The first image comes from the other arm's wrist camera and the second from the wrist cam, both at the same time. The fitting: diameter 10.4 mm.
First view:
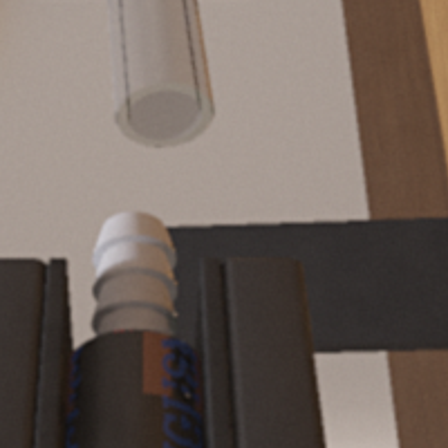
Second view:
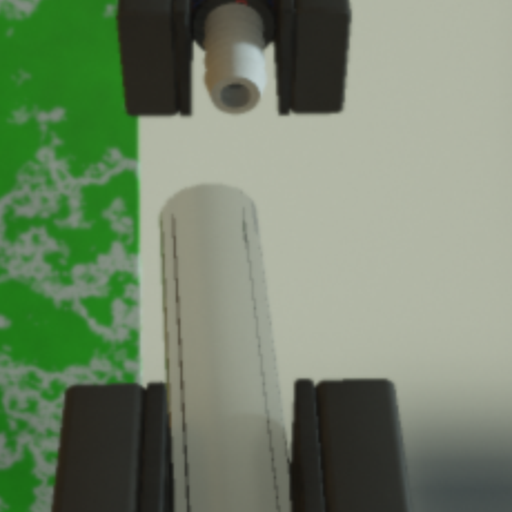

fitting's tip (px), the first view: x=134, y=230
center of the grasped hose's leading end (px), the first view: x=165, y=116
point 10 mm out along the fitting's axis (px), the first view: x=134, y=169
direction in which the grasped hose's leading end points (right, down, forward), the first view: [0.06, 0.68, -0.73]
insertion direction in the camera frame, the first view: [0.00, 0.68, -0.73]
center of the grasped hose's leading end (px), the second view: x=208, y=216
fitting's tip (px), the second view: x=235, y=95
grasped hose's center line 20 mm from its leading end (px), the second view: x=217, y=324
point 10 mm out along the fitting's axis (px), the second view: x=236, y=137
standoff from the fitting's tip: 23.1 mm
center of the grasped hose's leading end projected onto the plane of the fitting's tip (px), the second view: x=208, y=114
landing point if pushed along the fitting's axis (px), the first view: x=168, y=248

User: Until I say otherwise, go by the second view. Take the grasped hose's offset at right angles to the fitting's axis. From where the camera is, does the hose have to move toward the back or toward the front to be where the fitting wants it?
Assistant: front

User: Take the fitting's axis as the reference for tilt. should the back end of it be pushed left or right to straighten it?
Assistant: left
